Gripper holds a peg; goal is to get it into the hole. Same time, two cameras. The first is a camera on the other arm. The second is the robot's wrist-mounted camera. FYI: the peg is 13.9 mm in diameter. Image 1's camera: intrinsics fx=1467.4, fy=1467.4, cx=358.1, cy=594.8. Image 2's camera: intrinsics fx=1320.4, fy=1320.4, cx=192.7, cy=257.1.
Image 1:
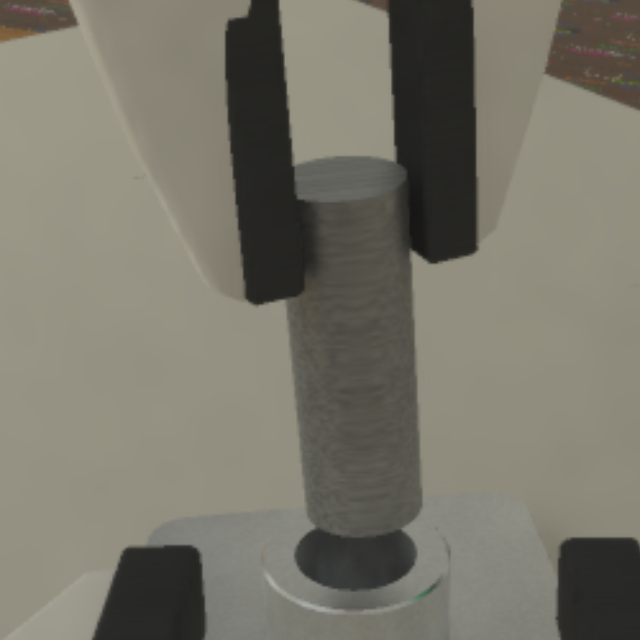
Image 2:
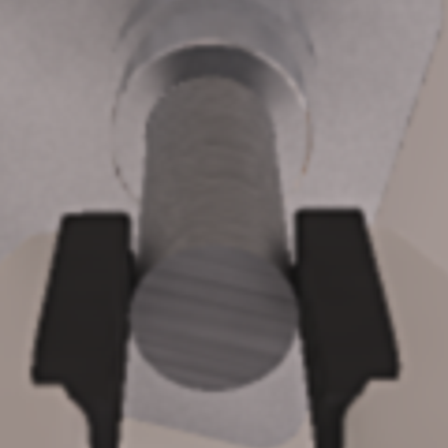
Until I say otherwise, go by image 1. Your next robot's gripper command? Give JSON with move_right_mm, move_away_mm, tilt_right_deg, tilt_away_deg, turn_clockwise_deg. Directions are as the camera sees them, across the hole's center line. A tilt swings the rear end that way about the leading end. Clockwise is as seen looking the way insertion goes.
{"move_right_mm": -1.1, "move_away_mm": 3.3, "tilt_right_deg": 3, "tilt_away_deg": -3, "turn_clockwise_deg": 0}
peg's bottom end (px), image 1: x=364, y=505
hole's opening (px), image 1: x=355, y=553
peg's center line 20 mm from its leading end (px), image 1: x=353, y=352
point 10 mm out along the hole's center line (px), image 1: x=354, y=486
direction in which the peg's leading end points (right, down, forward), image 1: [0.06, 0.82, 0.57]
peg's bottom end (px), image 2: x=210, y=137
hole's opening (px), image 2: x=210, y=140
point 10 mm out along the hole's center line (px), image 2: x=208, y=169
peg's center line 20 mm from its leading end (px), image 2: x=212, y=216
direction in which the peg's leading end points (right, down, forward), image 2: [0.00, -0.46, 0.89]
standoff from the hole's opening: 9 mm
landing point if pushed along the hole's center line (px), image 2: x=212, y=111
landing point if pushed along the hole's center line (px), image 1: x=365, y=569
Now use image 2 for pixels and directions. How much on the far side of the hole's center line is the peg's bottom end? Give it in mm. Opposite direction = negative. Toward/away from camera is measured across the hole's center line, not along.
-4
